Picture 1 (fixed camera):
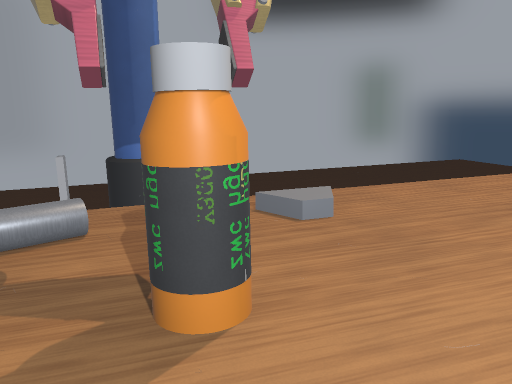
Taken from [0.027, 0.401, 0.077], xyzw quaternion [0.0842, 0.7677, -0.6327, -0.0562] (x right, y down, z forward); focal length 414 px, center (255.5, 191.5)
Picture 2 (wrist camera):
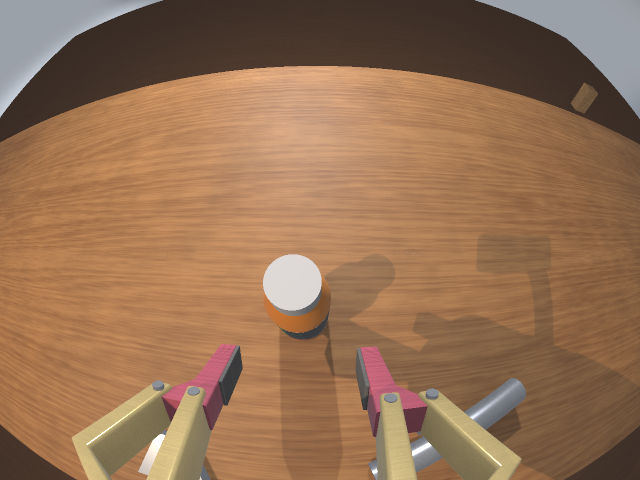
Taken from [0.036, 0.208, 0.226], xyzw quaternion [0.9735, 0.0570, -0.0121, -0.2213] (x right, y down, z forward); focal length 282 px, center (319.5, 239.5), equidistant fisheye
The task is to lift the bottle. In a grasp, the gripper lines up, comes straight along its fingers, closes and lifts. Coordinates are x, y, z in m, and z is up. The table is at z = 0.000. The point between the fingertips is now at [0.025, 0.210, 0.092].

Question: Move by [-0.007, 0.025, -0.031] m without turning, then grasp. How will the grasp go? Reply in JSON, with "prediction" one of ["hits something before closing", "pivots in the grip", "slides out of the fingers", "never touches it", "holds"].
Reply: {"prediction": "holds"}
